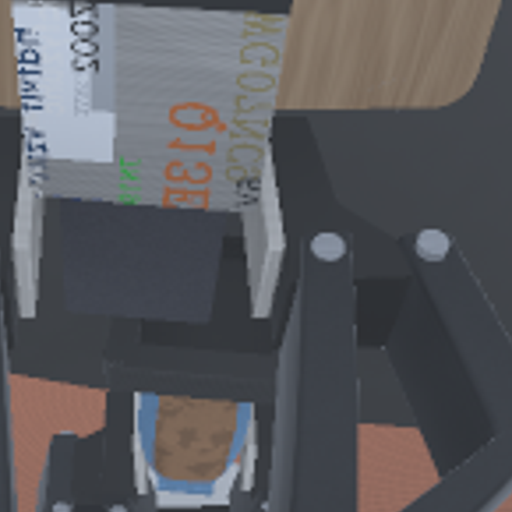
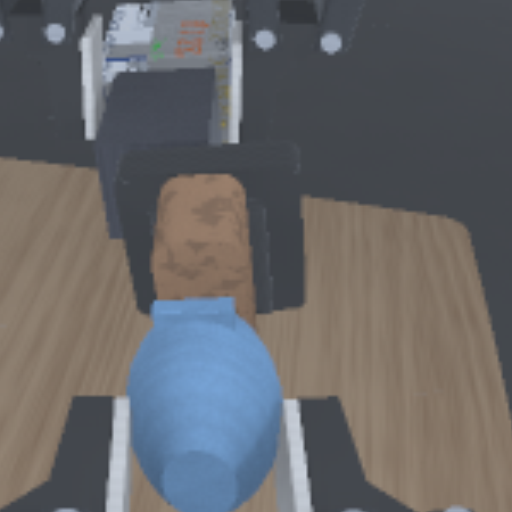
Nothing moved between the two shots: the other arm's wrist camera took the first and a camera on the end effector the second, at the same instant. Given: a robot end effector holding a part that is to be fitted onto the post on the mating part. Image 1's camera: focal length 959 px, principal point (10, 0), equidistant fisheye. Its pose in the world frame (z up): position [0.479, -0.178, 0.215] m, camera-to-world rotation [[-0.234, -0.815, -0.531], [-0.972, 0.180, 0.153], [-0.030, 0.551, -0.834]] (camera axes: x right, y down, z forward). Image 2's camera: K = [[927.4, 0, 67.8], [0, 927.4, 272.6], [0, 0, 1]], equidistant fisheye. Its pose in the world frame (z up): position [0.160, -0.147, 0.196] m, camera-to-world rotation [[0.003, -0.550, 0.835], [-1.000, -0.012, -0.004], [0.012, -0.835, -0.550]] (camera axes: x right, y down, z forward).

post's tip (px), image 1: (143, 260)
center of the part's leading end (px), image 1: (212, 290)
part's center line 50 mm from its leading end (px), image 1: (196, 399)
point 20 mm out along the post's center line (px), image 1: (140, 316)
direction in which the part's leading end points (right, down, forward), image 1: [-0.09, -0.75, -0.65]
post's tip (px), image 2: (157, 191)
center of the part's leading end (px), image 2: (215, 217)
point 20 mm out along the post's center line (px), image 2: (148, 244)
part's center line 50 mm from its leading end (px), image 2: (206, 389)
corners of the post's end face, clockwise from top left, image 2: (93, 145), (208, 140), (217, 235), (109, 238)
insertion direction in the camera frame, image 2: [0.17, -0.62, 0.77]
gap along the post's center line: 10 mm
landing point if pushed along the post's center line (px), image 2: (217, 192)
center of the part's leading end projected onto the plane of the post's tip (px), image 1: (217, 261)
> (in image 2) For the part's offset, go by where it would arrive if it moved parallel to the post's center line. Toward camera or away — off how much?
2 mm toward the camera.
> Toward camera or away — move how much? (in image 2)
2 mm away from the camera.
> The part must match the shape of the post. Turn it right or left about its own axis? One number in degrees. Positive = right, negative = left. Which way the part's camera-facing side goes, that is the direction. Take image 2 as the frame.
1
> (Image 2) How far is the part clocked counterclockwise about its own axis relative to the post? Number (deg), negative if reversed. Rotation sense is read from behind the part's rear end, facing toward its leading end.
1
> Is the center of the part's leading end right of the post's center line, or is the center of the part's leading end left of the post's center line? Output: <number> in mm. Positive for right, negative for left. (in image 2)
13
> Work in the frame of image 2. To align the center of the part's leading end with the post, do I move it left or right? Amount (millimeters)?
left, 13 mm
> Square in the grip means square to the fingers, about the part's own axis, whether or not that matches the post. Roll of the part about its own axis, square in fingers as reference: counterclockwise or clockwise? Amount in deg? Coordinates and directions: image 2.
counterclockwise, 7°
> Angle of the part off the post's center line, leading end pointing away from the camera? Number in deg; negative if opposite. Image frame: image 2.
-2
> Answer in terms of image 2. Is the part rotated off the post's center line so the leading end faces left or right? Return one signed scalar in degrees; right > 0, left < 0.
-1
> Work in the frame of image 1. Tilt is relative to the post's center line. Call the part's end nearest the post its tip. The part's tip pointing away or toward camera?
toward
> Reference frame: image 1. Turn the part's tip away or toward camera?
away
